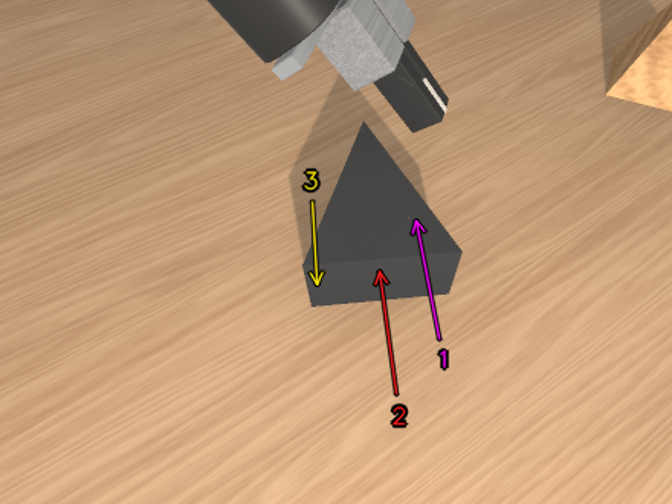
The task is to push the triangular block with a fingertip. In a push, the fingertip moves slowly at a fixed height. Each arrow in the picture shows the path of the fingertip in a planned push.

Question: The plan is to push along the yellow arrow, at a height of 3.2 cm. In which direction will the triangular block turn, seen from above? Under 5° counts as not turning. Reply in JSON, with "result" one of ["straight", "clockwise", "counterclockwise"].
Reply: {"result": "counterclockwise"}
